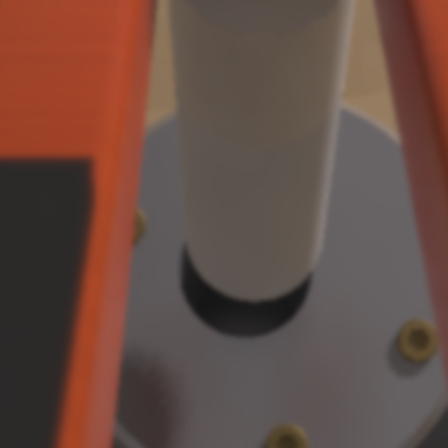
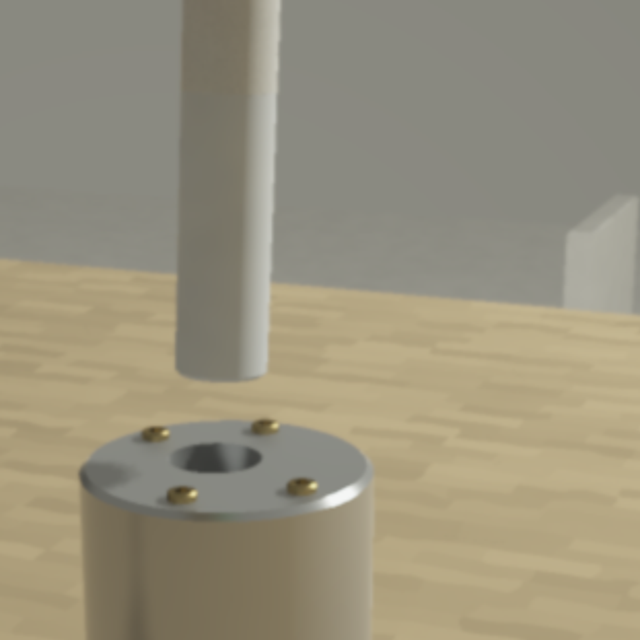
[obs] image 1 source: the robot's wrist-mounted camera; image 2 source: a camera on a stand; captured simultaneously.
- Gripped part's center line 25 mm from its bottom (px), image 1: x=256, y=170
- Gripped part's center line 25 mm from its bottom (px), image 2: x=223, y=253
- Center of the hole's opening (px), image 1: x=245, y=269
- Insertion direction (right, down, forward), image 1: [0.00, 0.45, 0.89]
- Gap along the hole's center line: 18 mm
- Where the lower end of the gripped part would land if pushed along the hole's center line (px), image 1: x=253, y=263

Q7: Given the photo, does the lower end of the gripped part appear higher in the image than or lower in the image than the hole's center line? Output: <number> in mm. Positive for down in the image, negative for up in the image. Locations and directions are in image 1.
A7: -1
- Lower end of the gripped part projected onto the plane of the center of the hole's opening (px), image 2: x=221, y=457
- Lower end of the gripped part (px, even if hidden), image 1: x=254, y=234
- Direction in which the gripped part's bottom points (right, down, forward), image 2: [-0.02, 0.96, 0.26]
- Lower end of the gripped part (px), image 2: x=220, y=374
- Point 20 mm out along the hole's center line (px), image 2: x=213, y=366

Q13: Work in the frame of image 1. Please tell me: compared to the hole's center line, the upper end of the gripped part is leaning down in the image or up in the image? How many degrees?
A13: 5 degrees up

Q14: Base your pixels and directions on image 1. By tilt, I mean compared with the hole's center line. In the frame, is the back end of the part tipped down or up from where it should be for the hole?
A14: up
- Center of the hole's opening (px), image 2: x=215, y=457
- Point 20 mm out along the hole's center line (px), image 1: x=246, y=237
